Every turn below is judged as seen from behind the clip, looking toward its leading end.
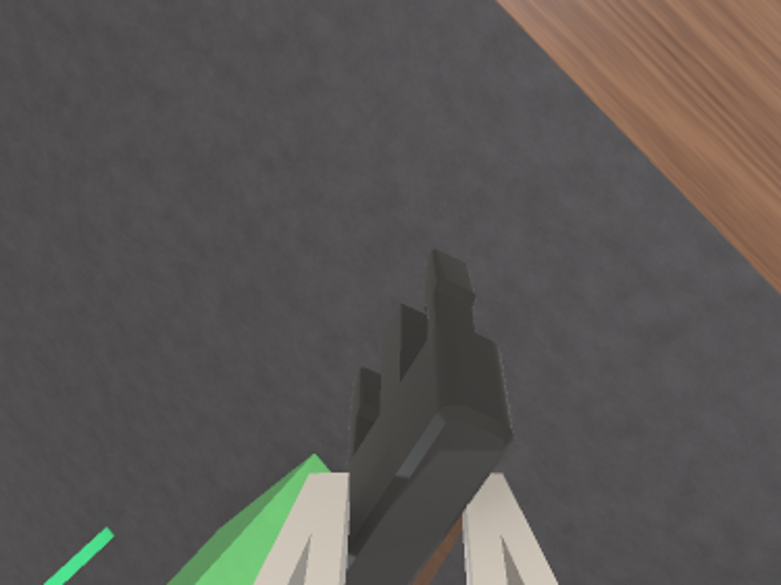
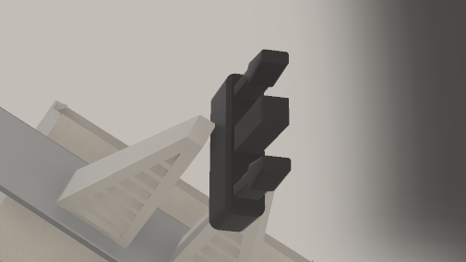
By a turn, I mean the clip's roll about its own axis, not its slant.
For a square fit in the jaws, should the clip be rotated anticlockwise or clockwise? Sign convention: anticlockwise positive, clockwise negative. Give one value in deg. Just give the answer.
27.6
